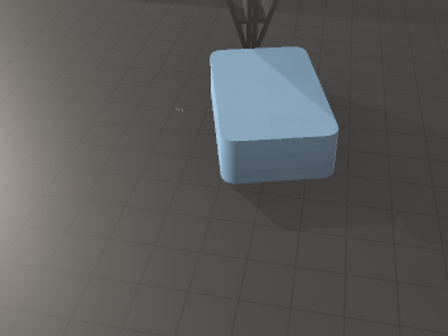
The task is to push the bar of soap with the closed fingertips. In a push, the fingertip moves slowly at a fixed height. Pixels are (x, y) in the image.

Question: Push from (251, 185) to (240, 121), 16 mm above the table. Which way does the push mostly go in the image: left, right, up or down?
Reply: up

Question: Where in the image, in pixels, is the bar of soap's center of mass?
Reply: (267, 108)

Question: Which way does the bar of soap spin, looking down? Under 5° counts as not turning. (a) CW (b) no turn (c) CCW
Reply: a
